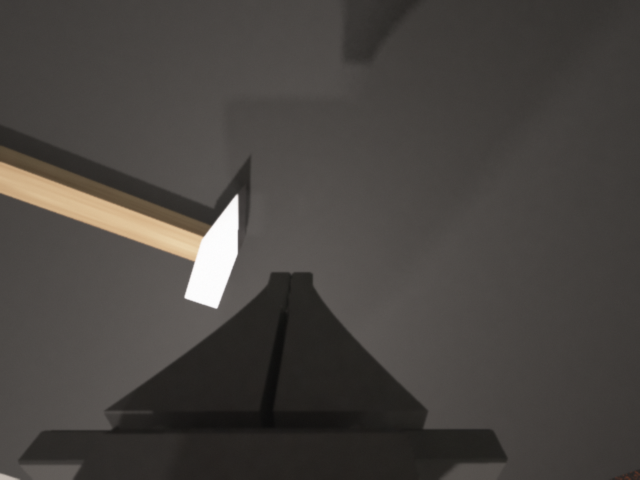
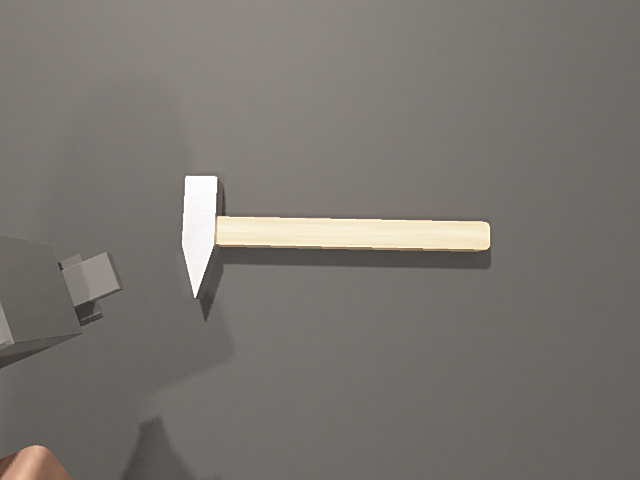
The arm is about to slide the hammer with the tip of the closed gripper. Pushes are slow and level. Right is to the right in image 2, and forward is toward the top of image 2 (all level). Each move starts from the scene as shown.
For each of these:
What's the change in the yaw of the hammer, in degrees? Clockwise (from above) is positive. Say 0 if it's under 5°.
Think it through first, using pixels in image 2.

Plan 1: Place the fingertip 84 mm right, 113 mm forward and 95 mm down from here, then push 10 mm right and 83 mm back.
Center of mass: (222, 228)
Path: (256, 164) to (266, 266)
Looking along the push, its line passes 32 mm left of the center of mass.
Pushing on the left turns it clockwise.
Answer: 45

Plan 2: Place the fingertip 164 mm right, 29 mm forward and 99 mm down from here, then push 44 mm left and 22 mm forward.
Center of mass: (222, 228)
Path: (355, 267) to (300, 240)
Looking along the push, its line passes 19 mm right of the center of mass.
Pushing on the right turns it counterclockwise.
Answer: -12

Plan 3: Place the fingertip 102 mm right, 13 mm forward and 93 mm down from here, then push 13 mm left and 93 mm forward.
Center of mass: (222, 228)
Path: (277, 287) to (262, 172)
Looking along the push, its line passes 37 mm right of the center of mass.
Pushing on the right turns it counterclockwise.
Answer: -61

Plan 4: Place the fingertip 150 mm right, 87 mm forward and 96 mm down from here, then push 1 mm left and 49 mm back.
Center of mass: (222, 228)
Path: (337, 196) to (336, 257)
Looking along the push, its line passes 91 mm left of the center of mass.
Pushing on the left turns it clockwise.
Answer: 23

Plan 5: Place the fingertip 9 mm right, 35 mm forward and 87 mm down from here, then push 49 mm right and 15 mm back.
Center of mass: (222, 228)
Path: (155, 259) to (218, 279)
Looking along the push, its line passes 39 mm right of the center of mass.
Pushing on the right turns it counterclockwise.
Answer: -28

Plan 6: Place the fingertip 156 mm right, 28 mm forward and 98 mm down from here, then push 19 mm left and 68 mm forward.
Center of mass: (222, 228)
Path: (345, 269) to (321, 185)
Looking along the push, its line passes 86 mm right of the center of mass.
Pushing on the right turns it counterclockwise.
Answer: -35

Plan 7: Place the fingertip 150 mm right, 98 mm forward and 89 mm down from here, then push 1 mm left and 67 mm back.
Center of mass: (222, 228)
Path: (338, 181) to (337, 265)
Looking along the push, its line passes 91 mm left of the center of mass.
Pushing on the left turns it clockwise.
Answer: 25

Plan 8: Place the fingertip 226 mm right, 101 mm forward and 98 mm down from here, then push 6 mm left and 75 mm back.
Center of mass: (222, 228)
Path: (430, 179) to (425, 271)
Looking along the push, its line passes 164 mm left of the center of mass.
Pushing on the left turns it clockwise.
Answer: 17
